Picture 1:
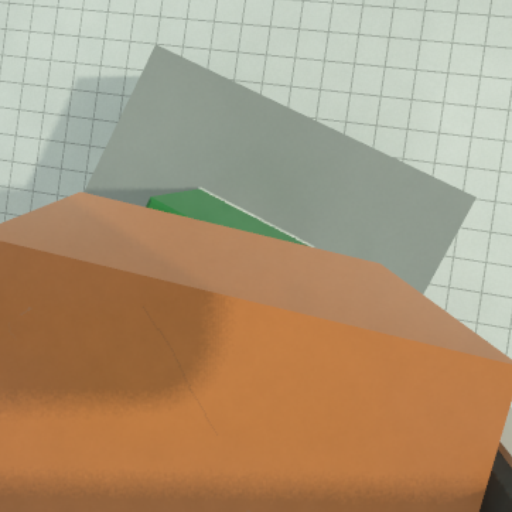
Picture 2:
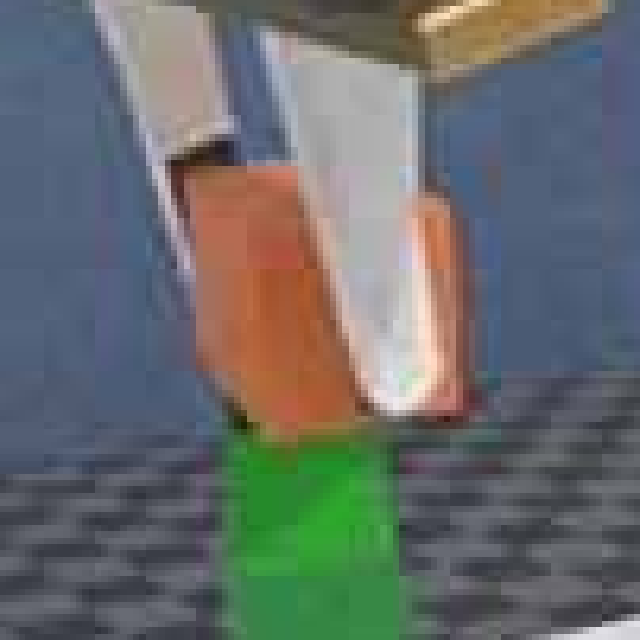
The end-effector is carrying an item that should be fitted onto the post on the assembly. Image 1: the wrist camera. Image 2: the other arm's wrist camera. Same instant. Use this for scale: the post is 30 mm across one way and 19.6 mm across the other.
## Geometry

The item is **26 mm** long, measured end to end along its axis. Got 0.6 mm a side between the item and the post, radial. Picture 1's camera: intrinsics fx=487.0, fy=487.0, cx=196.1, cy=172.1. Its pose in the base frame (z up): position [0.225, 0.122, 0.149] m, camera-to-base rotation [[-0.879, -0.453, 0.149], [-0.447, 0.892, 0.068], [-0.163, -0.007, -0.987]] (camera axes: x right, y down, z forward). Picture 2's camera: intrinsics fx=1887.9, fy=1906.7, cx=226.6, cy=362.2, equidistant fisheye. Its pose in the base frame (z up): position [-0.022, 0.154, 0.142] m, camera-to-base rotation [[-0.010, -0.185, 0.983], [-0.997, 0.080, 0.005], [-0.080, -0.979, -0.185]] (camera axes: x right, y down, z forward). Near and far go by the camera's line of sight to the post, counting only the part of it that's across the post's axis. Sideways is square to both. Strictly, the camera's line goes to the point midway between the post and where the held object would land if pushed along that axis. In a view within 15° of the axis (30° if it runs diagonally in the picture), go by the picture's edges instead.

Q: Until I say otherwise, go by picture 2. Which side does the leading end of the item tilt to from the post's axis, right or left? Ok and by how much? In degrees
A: 0.1° left
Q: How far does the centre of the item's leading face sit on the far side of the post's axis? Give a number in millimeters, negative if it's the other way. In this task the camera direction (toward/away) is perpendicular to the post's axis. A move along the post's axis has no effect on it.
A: -1
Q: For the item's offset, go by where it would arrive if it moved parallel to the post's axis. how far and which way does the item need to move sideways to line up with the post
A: 4 mm left
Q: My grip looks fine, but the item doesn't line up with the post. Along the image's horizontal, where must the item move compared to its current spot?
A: To the left of it.
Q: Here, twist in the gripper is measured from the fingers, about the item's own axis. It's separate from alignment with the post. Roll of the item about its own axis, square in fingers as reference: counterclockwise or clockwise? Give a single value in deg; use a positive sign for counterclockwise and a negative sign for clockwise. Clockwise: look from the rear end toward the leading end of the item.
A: -13.3
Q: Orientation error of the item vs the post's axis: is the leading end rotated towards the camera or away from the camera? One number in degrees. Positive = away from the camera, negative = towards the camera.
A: 8.8
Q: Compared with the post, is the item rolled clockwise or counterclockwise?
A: Counterclockwise
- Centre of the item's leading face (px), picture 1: (204, 330)
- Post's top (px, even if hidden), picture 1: (190, 344)
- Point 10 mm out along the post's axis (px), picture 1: (173, 377)
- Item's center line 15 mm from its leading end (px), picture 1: (202, 396)
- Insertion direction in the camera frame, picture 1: [0.16, 0.01, 0.99]
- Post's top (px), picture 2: (296, 404)
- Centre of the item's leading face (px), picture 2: (322, 380)
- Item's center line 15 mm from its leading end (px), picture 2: (314, 271)
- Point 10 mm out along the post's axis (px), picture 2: (290, 330)
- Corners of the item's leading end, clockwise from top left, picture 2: (198, 354), (369, 326), (459, 408), (267, 442)
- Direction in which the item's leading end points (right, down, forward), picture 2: [0.08, 0.94, 0.33]
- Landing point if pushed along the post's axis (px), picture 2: (323, 403)
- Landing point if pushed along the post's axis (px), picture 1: (208, 322)
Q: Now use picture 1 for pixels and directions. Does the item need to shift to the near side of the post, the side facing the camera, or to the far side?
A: far
